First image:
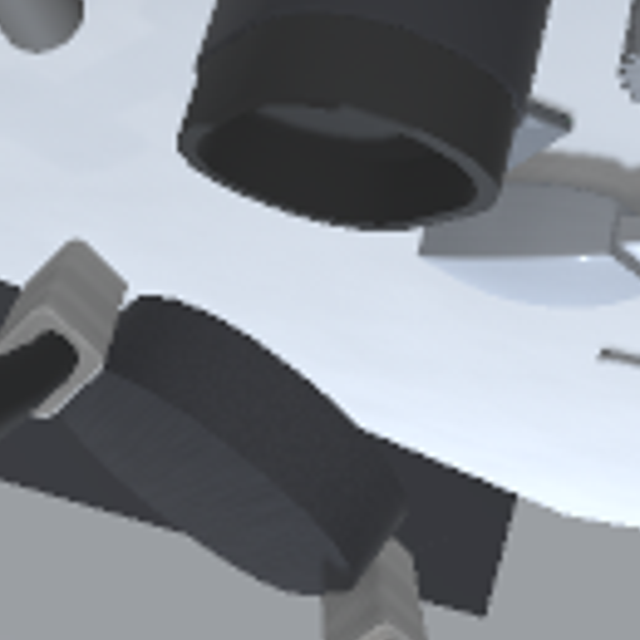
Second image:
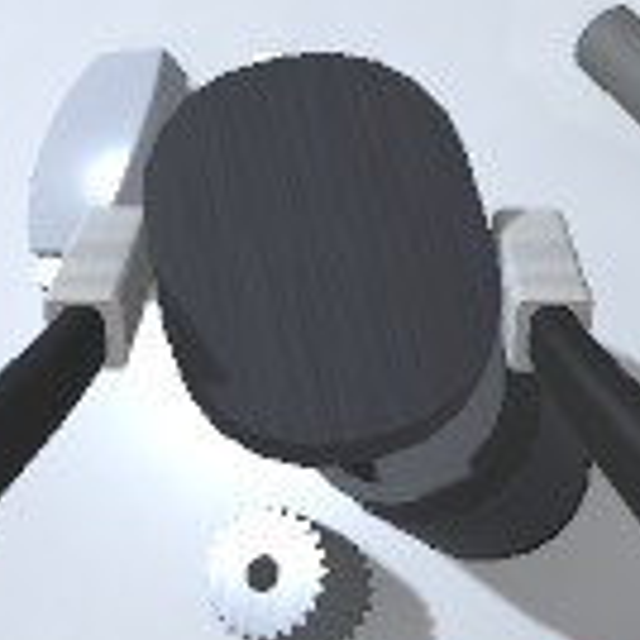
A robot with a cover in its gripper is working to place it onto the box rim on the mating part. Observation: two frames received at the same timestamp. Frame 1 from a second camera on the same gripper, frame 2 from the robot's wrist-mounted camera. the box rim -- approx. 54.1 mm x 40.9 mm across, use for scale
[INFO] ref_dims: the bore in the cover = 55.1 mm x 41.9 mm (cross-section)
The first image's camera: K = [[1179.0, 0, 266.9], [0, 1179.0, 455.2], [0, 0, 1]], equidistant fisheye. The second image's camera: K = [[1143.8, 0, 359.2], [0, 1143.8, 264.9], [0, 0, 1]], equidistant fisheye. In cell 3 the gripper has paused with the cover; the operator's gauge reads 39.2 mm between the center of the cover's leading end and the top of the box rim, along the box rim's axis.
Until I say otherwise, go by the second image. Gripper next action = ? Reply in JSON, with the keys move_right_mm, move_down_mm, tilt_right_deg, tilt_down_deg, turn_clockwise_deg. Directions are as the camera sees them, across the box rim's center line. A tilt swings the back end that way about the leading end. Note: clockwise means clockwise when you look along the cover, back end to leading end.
{"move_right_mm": -2.6, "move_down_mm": -2.0, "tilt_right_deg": -24, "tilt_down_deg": -2, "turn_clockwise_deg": 13}
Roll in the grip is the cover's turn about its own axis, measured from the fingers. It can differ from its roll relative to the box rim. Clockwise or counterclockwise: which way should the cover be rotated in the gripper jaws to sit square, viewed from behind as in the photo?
Clockwise
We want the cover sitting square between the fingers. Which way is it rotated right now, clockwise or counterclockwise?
Right now it's rotated counterclockwise, by 12.8°.
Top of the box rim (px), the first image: (330, 171)
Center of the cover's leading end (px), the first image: (246, 423)
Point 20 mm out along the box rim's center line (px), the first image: (293, 299)
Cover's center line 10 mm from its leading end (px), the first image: (203, 479)
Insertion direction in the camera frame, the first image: [0.27, -0.96, 0.09]
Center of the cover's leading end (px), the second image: (320, 268)
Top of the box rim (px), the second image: (404, 351)
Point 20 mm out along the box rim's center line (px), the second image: (358, 309)
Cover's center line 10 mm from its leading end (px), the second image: (318, 238)
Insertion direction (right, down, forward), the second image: [0.40, 0.40, 0.82]
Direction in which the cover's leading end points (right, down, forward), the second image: [0.00, 0.42, 0.91]
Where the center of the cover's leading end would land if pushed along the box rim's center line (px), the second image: (419, 360)
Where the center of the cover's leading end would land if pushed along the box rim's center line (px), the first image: (321, 162)
